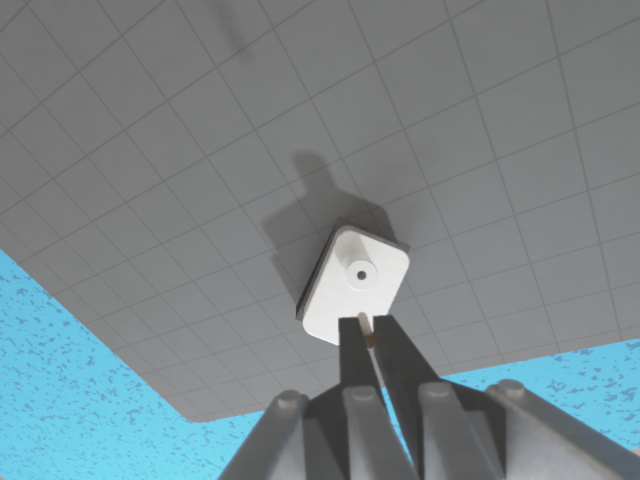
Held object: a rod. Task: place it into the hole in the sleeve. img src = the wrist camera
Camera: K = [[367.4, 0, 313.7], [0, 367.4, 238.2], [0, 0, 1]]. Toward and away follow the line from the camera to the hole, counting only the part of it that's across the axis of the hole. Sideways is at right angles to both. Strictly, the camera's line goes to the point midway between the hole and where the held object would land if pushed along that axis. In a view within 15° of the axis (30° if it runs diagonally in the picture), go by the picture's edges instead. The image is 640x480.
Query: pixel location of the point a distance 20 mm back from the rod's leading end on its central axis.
[364, 327]
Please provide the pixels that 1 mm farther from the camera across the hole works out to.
1.7
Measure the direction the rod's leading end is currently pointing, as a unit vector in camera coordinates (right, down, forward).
[0.08, 0.01, 1.00]
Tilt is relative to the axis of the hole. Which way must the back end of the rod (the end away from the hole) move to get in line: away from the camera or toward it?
Away from the camera
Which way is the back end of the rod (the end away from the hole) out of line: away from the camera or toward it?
Toward it
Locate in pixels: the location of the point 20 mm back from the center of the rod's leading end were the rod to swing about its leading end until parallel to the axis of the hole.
[368, 336]
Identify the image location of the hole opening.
[361, 275]
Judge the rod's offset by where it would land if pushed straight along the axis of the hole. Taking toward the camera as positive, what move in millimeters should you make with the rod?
4.5 mm
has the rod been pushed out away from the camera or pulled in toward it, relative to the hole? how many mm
pushed out away from the camera, 4.5 mm
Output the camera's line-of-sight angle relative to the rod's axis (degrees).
12
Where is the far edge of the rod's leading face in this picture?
[364, 322]
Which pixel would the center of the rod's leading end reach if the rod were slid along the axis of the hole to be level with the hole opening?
[352, 287]
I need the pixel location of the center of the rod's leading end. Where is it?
[362, 317]
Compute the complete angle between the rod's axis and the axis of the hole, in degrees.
11
